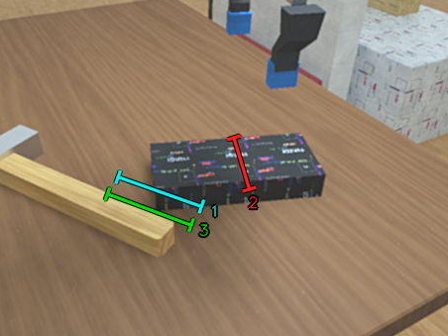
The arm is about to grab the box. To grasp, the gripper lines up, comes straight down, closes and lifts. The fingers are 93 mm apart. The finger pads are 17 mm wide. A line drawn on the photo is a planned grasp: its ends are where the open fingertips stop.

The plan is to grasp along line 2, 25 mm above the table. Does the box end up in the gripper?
Yes.
